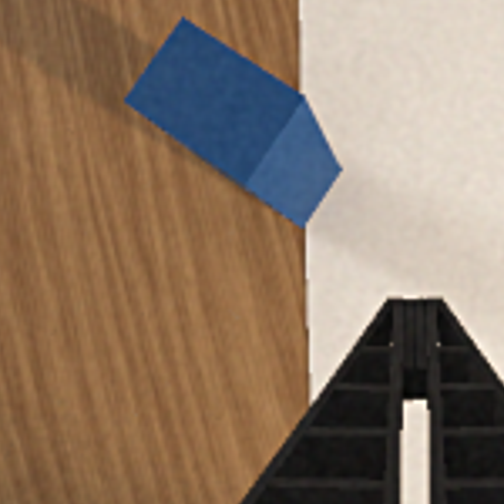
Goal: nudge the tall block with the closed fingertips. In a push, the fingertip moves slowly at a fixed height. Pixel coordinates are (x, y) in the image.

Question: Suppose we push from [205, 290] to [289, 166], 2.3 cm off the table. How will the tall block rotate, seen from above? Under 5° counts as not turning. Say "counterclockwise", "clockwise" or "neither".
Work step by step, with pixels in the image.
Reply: In the image, it goes mostly up.
The center of mass is at [252, 142]. Projected to the push's height, it's at [271, 162].
The push's line passes right of the center of mass.
Pushing up, right of the center of mass, turns it counterclockwise.
Answer: counterclockwise
